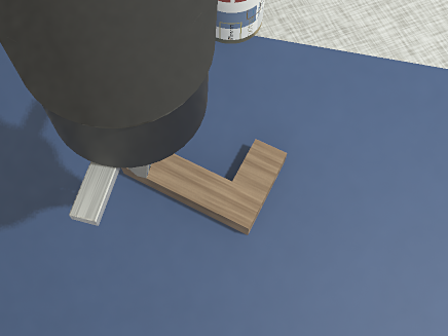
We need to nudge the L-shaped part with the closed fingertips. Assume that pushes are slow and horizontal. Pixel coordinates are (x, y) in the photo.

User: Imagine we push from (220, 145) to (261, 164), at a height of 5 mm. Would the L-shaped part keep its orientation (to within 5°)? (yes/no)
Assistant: no
